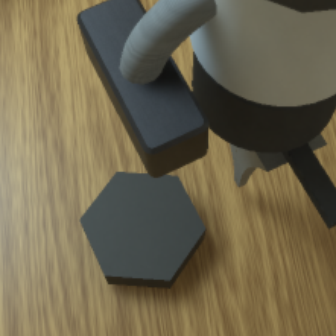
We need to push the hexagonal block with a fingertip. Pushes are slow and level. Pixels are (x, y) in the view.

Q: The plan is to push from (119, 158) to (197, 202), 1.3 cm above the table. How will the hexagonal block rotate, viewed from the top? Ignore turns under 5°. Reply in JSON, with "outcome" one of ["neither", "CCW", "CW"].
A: {"outcome": "CW"}
